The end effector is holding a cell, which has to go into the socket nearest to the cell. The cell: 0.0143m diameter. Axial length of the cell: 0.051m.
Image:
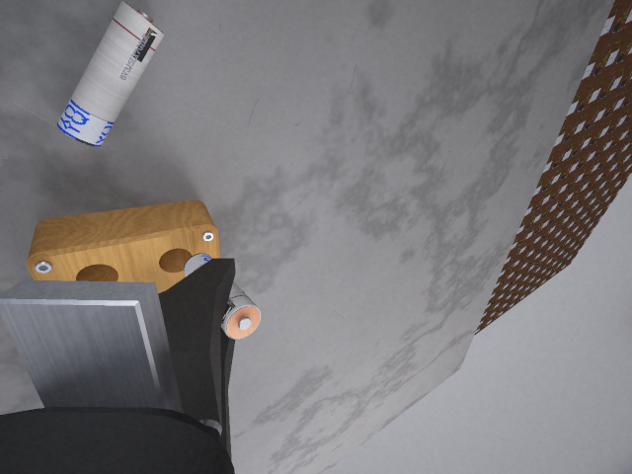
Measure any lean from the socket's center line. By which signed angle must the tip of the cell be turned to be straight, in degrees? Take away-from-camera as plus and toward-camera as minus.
-13°

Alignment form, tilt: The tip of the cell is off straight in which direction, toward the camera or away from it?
The tip is off straight by 13° away from the camera.

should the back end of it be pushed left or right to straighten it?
left

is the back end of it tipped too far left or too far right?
right

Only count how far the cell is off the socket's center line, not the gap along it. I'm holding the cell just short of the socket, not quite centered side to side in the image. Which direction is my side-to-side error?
Rightward.
